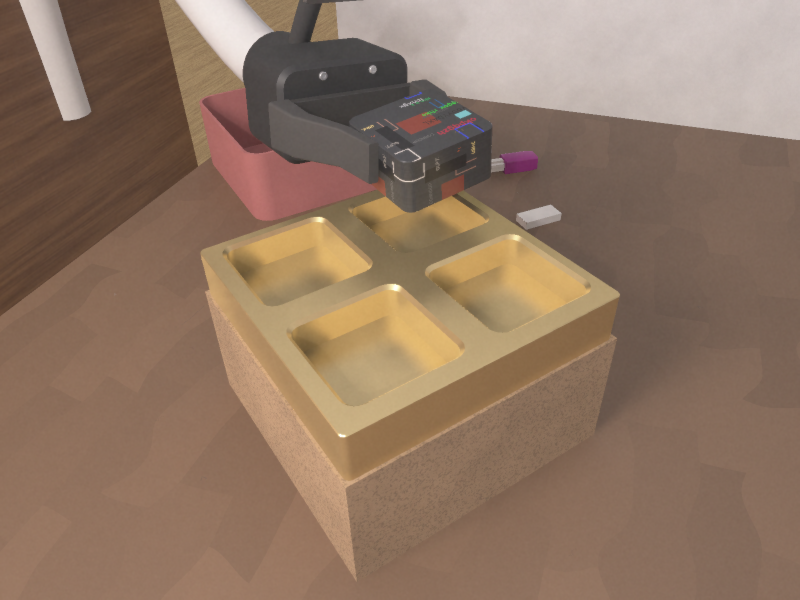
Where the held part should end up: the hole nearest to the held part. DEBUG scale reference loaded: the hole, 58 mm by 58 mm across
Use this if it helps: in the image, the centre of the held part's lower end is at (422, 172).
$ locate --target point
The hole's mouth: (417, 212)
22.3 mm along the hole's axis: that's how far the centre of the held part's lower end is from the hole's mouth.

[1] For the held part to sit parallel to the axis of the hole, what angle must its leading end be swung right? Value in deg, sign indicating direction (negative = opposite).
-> -2
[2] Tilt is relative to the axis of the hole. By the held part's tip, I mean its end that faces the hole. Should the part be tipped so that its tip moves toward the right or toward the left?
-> Its tip should move toward the left.
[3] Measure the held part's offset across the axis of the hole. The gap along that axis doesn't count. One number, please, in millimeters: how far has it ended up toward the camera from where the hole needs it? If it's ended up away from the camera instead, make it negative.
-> -5.5 mm
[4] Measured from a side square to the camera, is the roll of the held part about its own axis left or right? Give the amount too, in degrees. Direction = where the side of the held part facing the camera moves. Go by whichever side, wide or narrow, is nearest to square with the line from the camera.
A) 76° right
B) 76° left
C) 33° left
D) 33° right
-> D
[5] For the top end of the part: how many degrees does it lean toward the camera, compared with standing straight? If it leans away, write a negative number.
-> +5°
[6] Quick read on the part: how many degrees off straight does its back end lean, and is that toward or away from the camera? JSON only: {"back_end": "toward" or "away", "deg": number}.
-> {"back_end": "toward", "deg": 5}
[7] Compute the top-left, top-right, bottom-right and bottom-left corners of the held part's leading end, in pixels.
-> (351, 169), (433, 135), (495, 176), (408, 216)
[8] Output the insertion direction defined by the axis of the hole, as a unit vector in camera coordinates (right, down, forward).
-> [0.02, 0.78, 0.62]
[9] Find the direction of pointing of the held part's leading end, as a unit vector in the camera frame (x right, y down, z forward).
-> [0.07, 0.72, 0.69]
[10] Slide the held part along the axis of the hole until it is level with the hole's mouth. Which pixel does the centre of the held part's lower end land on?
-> (422, 207)
